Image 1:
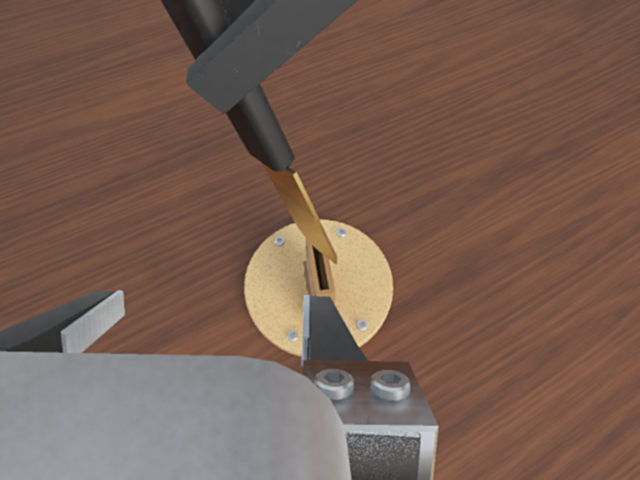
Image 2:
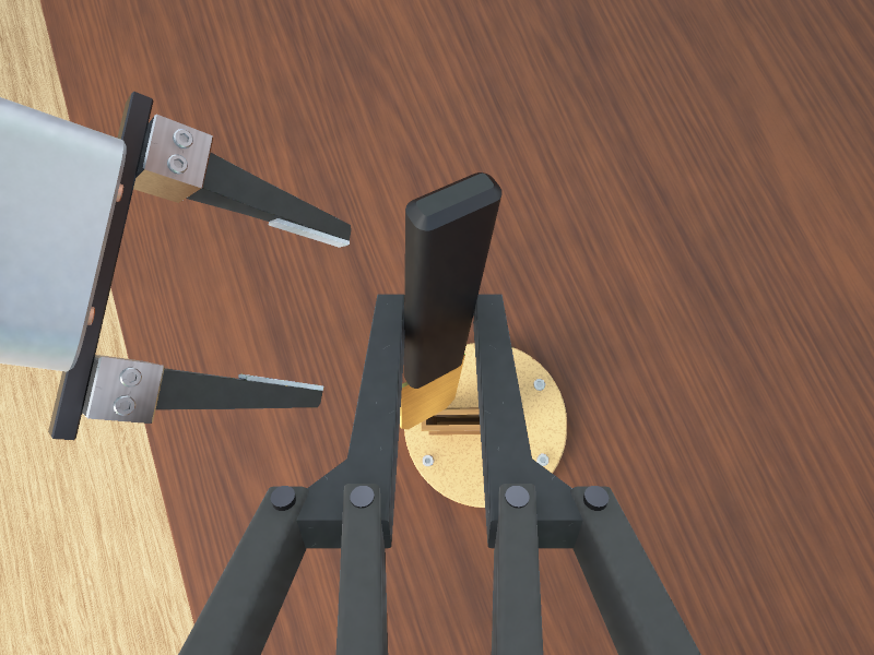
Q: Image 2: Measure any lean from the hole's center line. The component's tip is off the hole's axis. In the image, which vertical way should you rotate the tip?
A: Up
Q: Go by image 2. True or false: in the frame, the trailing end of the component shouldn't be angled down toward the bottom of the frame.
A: False
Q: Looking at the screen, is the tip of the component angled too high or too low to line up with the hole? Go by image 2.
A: Too low
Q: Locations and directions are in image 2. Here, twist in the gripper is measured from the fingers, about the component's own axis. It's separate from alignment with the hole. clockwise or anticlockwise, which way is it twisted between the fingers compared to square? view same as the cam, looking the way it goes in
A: anticlockwise
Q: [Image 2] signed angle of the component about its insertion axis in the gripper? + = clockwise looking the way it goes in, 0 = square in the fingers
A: -31°
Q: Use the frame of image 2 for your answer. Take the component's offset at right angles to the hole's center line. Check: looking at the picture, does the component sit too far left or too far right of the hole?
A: Too far left
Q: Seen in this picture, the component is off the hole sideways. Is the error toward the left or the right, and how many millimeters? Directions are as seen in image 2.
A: Toward the left, 8.9 mm
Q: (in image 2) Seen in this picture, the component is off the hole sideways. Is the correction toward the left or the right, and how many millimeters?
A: Toward the right, 8.9 mm
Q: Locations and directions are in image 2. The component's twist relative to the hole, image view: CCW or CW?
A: CCW
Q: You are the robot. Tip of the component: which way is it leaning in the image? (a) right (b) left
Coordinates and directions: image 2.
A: b
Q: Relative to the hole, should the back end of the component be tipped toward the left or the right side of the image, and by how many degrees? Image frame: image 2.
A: Toward the left side, 12 degrees
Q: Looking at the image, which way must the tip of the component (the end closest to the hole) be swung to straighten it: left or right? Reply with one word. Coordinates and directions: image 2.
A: right
